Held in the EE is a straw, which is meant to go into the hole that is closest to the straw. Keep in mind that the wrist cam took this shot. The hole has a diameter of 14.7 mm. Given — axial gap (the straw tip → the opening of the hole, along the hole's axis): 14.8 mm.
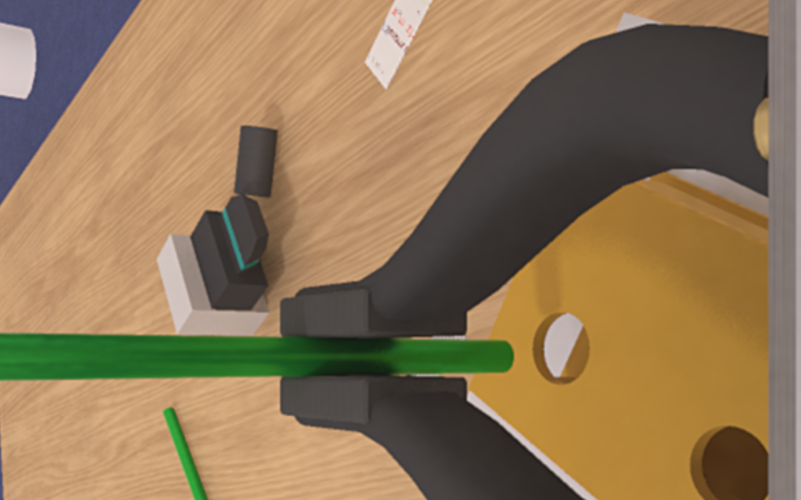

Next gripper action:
It's lined up and straight, so slide it straight in.
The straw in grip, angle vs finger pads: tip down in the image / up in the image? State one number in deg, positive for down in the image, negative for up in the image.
0
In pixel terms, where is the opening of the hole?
[560, 348]
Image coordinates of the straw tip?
[501, 356]
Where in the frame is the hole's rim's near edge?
[589, 348]
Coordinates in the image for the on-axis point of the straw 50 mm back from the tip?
[281, 356]
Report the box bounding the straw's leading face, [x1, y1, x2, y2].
[490, 339, 514, 373]
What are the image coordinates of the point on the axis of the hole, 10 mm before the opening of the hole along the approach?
[525, 348]
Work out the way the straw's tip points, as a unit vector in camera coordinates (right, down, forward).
[0.83, 0.00, 0.56]
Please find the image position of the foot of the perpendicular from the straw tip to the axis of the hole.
[508, 348]
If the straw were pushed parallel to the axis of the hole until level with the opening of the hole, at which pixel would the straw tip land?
[553, 356]
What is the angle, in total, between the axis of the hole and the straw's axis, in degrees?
0°
